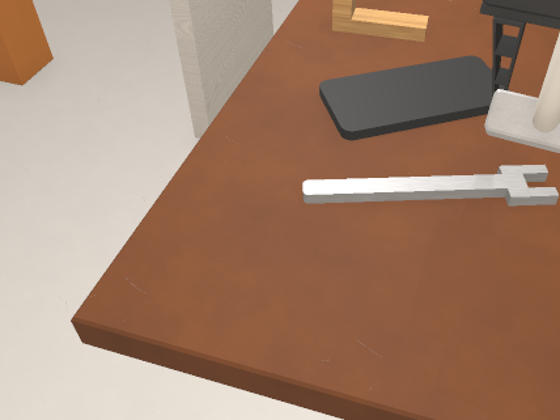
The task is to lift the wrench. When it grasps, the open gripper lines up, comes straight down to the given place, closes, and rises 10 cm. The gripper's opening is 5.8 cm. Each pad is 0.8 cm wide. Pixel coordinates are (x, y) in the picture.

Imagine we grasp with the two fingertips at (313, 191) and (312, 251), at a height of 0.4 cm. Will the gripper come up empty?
Yes
